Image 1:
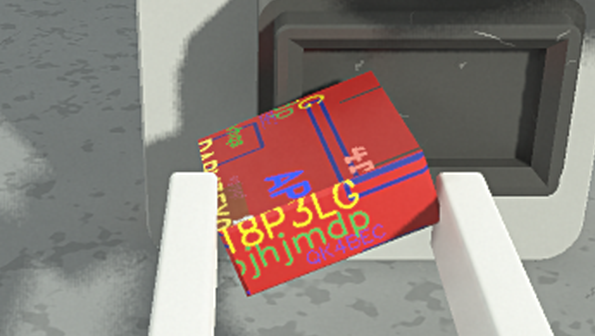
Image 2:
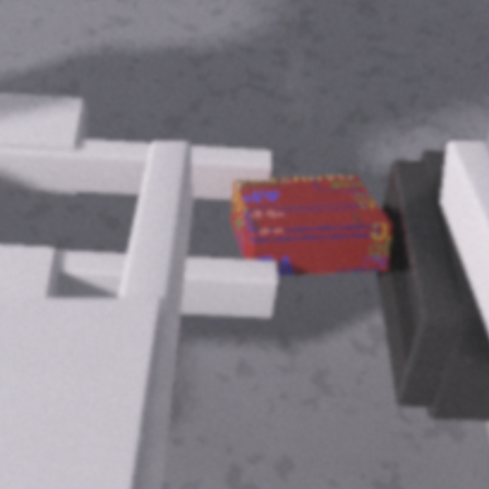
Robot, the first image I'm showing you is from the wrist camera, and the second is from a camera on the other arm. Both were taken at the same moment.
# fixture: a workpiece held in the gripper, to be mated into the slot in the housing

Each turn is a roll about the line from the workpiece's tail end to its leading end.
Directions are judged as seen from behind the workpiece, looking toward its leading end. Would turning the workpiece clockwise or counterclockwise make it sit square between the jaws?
Clockwise

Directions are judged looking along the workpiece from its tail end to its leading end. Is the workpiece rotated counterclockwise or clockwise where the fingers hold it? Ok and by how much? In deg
Counterclockwise, 21 deg
